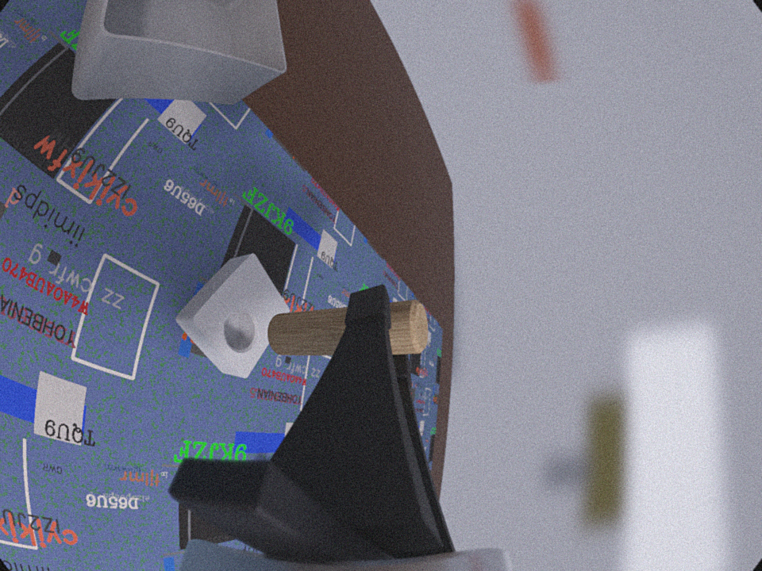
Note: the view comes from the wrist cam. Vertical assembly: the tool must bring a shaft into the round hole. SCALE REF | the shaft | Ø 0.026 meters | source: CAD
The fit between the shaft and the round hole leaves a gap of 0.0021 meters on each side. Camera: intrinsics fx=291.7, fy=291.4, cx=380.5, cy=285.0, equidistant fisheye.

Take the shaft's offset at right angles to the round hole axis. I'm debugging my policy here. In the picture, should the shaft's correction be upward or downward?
Upward
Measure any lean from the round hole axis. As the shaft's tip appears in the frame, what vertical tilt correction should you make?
Tip tilted up
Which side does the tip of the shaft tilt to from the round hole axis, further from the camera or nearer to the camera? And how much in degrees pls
Nearer, 2 deg
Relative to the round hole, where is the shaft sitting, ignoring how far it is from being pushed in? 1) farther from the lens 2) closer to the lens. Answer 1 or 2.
2
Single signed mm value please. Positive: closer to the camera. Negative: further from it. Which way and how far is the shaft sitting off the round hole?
6
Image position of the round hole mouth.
(241, 330)
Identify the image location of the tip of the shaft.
(279, 334)
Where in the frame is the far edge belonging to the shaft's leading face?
(291, 334)
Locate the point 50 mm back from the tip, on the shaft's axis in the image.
(348, 331)
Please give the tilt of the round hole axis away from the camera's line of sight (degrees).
37 deg
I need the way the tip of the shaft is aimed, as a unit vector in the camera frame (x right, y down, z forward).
[-0.91, 0.12, 0.39]
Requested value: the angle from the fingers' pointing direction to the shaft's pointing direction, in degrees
73 deg
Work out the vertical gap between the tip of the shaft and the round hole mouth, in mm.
48 mm
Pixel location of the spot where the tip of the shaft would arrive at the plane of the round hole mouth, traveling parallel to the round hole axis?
(235, 332)
